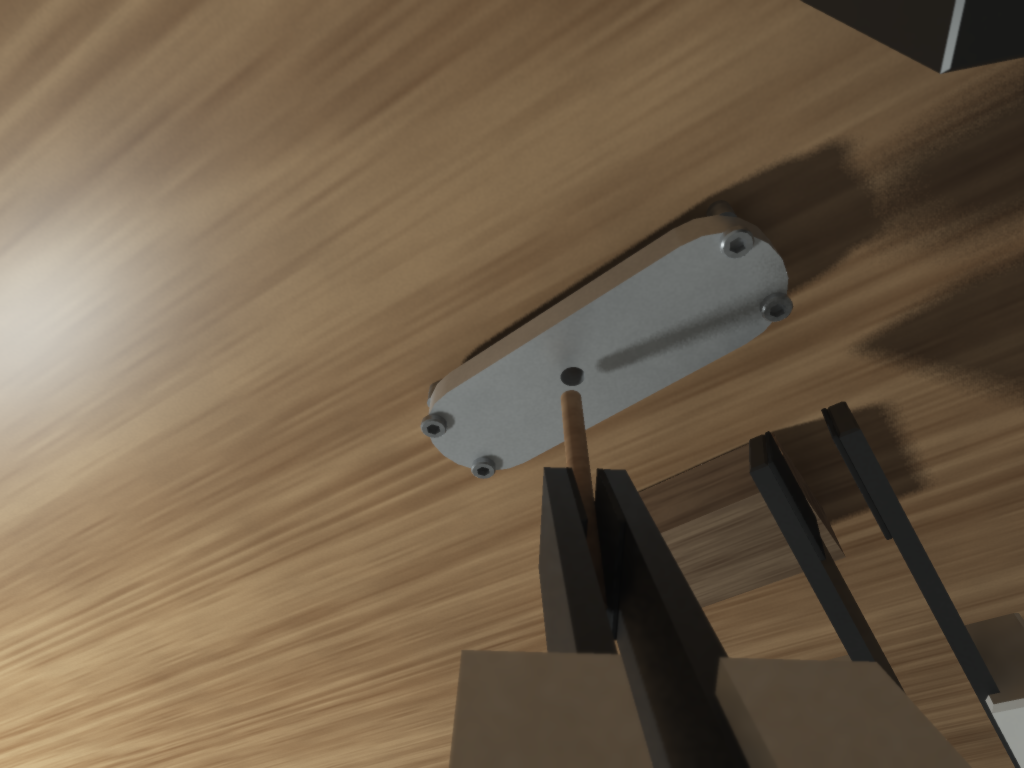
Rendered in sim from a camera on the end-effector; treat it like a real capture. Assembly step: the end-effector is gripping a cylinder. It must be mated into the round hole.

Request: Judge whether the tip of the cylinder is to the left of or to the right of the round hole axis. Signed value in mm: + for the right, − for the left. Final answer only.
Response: -0.9
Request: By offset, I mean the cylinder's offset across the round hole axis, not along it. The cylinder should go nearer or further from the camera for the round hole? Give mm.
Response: Nearer, 0.7 mm.
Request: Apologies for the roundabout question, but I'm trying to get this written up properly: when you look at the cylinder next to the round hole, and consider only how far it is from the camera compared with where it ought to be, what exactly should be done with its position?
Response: Move it closer to the camera
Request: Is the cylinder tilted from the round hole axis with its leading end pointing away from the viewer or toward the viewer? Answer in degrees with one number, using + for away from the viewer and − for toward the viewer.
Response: 0
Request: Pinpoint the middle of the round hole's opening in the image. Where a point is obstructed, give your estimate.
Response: (572, 376)
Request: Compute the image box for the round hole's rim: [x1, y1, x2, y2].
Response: [560, 366, 585, 386]
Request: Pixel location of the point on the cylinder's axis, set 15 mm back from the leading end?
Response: (575, 444)
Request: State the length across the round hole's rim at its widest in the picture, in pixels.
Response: 25 px
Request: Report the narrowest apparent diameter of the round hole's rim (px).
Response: 19 px
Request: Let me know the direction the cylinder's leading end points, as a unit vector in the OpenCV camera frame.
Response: [0.00, -0.64, 0.77]
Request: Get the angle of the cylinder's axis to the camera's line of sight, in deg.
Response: 41 degrees
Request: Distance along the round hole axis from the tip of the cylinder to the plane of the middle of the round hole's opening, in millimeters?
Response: 6.0 mm
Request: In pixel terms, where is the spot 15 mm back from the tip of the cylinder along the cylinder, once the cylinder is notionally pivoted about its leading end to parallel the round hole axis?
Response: (575, 444)
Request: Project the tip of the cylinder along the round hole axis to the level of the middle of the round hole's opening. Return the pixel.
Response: (568, 379)
